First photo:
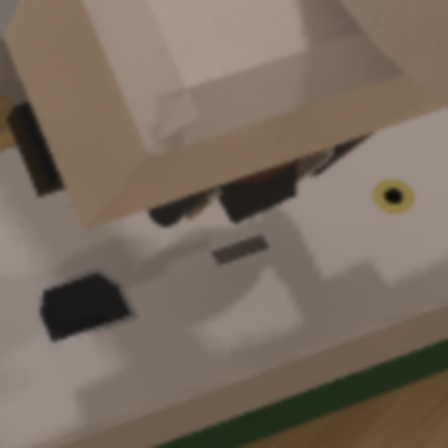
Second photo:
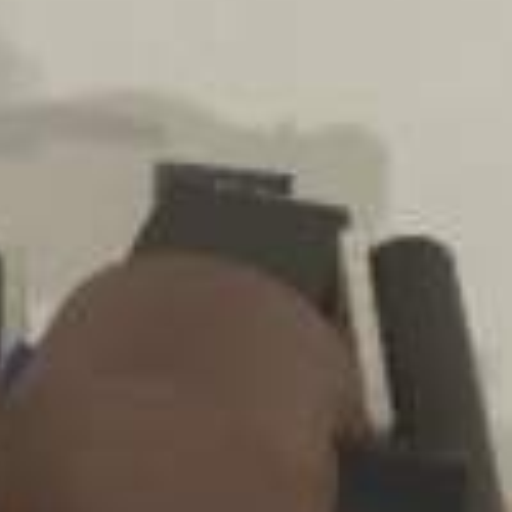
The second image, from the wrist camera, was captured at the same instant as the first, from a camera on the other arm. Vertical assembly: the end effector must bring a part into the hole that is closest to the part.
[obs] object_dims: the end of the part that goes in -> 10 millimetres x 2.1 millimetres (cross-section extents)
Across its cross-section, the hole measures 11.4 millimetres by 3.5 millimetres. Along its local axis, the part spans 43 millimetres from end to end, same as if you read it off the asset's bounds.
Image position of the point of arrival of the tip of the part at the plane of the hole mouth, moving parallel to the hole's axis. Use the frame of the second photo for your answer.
(273, 159)
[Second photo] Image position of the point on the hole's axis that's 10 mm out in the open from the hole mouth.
(216, 245)
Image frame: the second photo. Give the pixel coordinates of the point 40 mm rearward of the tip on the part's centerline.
(154, 486)
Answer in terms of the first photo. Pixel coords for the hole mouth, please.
(240, 249)
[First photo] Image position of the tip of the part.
(255, 210)
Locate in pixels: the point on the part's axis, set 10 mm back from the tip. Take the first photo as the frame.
(254, 185)
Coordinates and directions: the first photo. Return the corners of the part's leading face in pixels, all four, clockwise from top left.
(231, 216), (275, 197), (280, 205), (236, 224)
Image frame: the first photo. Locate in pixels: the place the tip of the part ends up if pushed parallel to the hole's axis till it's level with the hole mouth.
(251, 232)
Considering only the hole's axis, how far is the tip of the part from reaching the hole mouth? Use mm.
8.4 mm
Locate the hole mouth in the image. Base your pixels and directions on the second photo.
(222, 187)
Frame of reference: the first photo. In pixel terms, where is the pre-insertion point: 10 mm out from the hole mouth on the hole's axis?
(245, 224)
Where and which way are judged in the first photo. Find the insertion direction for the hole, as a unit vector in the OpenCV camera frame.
[0.04, 0.51, 0.86]
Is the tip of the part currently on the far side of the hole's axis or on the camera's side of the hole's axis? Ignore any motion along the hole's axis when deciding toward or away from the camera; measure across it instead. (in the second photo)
Camera's side
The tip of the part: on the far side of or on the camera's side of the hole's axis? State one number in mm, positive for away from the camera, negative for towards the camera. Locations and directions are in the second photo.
-2.8
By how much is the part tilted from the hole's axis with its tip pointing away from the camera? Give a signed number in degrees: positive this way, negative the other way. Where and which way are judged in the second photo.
1
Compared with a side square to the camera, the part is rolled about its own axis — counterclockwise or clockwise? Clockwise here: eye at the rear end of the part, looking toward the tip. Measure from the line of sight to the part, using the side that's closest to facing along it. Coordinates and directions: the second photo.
Counterclockwise
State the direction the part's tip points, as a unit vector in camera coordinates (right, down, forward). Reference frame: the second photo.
[0.27, -0.22, 0.94]
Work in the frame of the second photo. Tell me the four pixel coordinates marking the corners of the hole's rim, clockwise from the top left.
(153, 159), (295, 175), (290, 215), (149, 199)
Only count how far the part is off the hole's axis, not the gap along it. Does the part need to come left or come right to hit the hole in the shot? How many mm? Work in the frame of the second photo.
Left, 3.9 mm
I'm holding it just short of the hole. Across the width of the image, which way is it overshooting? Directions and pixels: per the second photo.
To the right.
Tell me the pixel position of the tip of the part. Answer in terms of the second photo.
(271, 206)
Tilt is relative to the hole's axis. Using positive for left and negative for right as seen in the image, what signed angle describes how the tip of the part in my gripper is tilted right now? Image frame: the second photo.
-9°
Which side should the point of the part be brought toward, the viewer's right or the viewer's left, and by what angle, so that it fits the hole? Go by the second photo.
The viewer's left, 9°
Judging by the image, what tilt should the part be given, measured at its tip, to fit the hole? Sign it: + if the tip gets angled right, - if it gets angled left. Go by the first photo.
-8°
